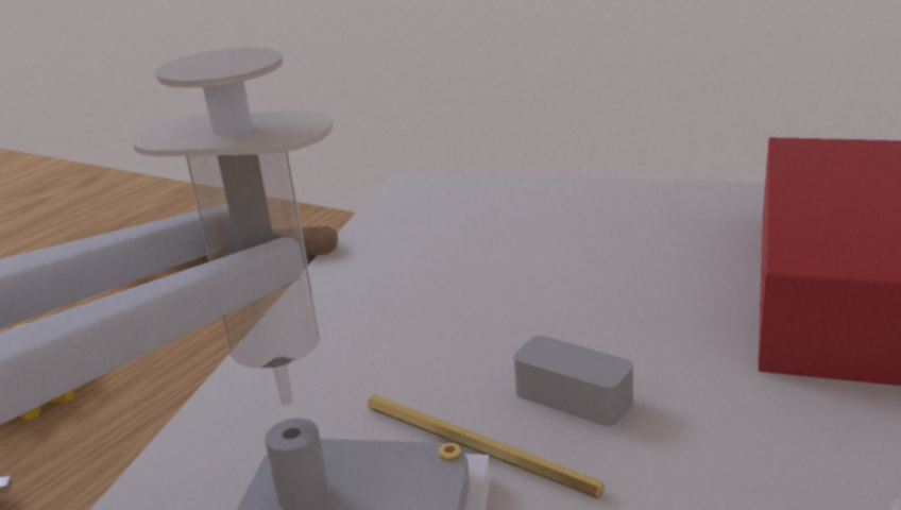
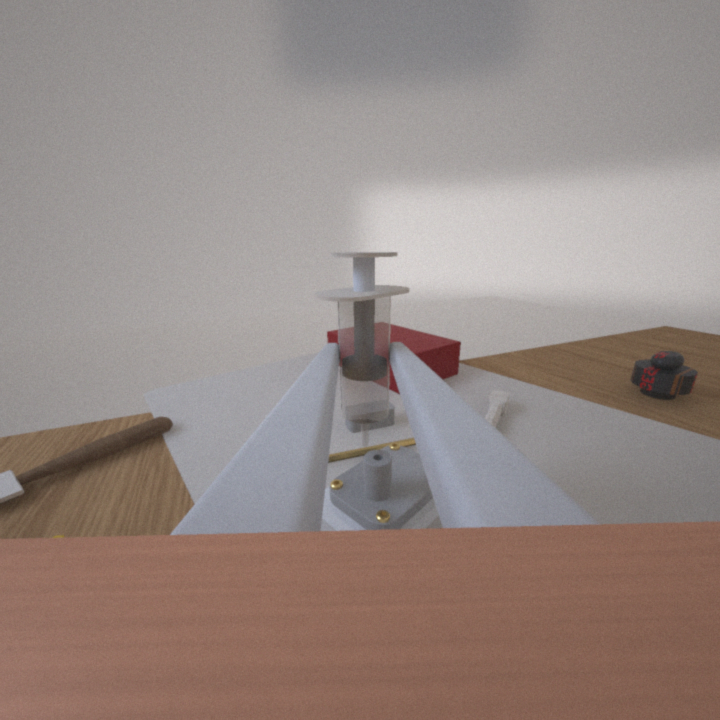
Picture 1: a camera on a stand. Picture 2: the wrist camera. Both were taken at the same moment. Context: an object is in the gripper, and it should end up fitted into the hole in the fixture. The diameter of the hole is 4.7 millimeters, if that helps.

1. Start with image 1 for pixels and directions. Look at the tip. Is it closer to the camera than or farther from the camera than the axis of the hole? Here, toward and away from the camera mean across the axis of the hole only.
farther

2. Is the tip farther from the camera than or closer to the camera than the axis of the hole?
farther
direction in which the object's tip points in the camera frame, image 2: [0.01, 0.95, 0.32]
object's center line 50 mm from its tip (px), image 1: (251, 226)
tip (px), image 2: (364, 444)
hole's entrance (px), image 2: (377, 457)
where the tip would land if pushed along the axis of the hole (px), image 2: (365, 454)
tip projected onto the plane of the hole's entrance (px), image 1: (290, 418)
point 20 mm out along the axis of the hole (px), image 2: (378, 420)
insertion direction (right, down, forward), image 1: [0.08, 0.89, 0.44]
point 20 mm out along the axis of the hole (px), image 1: (278, 367)
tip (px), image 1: (286, 401)
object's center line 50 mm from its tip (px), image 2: (364, 345)
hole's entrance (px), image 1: (291, 433)

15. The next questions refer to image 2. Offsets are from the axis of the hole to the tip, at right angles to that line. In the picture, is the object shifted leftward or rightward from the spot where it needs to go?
It's shifted leftward.

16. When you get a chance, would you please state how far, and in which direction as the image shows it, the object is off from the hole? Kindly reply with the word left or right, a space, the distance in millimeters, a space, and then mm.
left 6.3 mm
